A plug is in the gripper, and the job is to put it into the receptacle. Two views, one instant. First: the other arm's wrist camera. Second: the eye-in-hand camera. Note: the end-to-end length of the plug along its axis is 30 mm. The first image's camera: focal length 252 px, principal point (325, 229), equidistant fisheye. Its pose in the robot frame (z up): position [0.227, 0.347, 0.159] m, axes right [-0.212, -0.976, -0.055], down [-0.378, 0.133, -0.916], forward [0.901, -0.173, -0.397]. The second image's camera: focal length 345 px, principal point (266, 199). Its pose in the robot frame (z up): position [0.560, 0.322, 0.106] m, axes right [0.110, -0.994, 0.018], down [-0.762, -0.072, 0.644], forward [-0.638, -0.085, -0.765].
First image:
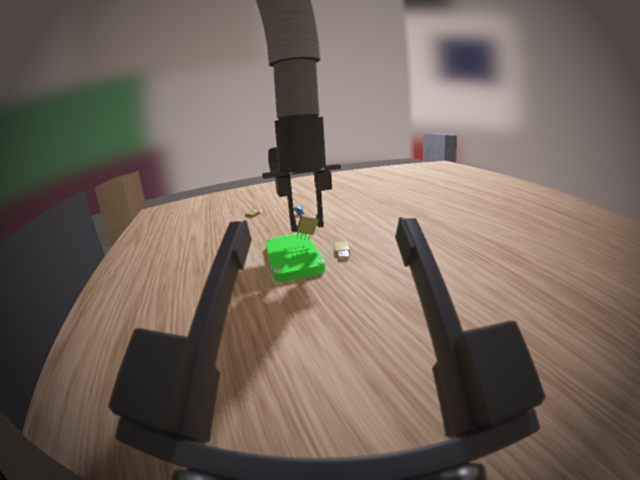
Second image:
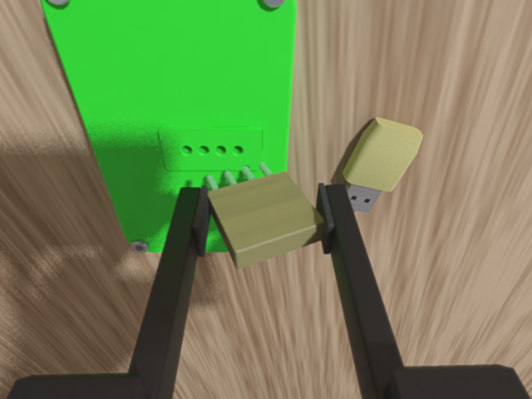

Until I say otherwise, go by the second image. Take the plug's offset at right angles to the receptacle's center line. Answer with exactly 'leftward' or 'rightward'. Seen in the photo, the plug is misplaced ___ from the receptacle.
rightward
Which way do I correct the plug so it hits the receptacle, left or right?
left
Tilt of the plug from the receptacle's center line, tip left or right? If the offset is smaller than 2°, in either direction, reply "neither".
Left
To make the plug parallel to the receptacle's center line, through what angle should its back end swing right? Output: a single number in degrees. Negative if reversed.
-22.3
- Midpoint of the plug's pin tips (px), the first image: (302, 239)
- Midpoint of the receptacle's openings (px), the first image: (297, 247)
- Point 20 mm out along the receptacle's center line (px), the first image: (295, 233)
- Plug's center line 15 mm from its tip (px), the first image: (306, 228)
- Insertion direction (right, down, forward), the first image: [0.05, 0.92, 0.40]
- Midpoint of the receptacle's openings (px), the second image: (212, 150)
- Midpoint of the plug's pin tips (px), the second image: (236, 171)
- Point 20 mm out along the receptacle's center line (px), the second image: (204, 192)
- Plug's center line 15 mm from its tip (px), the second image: (256, 204)
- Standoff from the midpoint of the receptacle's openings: 10 mm
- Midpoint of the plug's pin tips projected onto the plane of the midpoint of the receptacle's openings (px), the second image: (237, 151)
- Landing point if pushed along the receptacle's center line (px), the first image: (303, 246)
